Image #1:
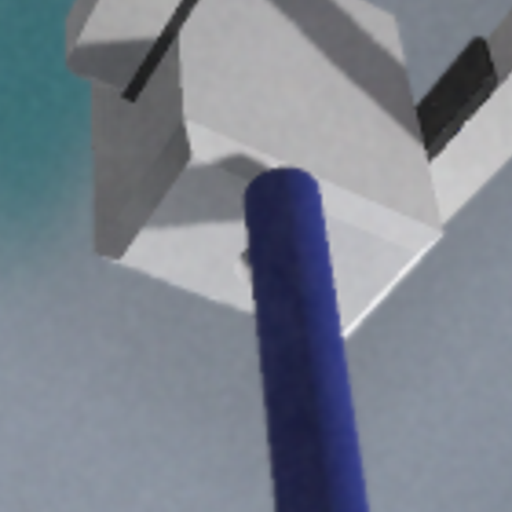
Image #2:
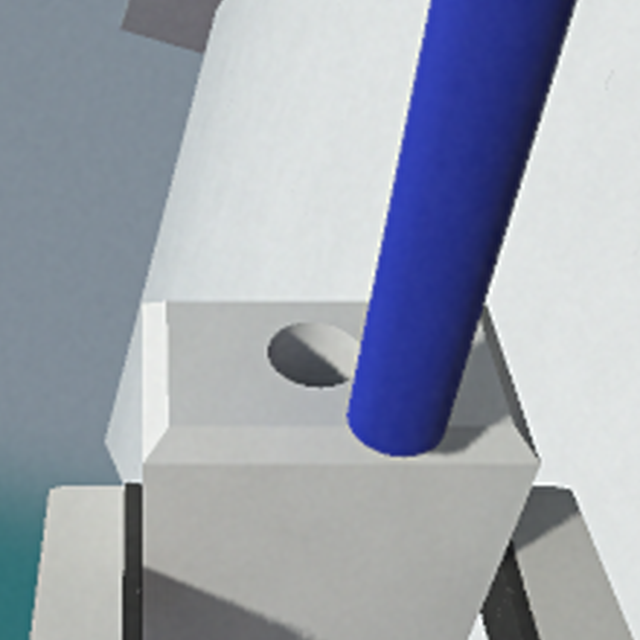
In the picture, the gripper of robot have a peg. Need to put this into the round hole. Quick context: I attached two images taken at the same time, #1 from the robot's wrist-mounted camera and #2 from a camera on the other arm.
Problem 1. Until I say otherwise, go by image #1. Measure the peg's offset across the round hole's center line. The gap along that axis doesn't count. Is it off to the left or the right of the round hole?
right
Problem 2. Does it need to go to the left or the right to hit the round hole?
left
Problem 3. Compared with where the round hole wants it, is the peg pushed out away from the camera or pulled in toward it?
Pulled in
